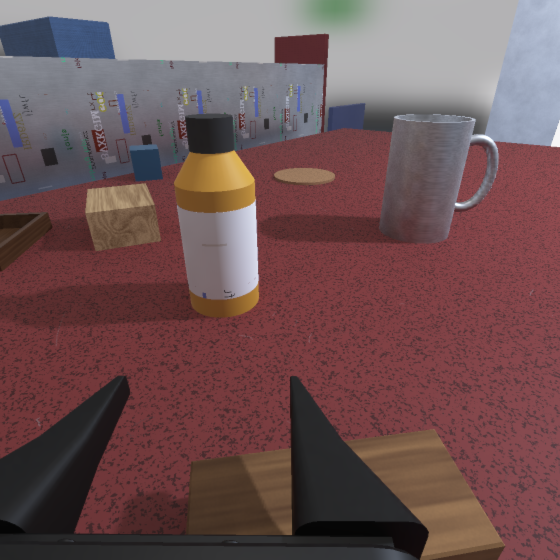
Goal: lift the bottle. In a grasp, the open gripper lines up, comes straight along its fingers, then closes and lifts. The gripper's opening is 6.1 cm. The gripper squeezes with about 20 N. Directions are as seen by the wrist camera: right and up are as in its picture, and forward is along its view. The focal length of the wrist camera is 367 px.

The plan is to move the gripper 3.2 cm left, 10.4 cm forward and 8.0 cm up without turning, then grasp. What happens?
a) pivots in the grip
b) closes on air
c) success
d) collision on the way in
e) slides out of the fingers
d

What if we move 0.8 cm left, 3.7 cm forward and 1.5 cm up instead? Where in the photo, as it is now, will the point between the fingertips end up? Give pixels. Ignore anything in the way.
(207, 329)

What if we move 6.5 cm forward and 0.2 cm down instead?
(231, 354)

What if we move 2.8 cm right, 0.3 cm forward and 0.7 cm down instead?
(284, 400)
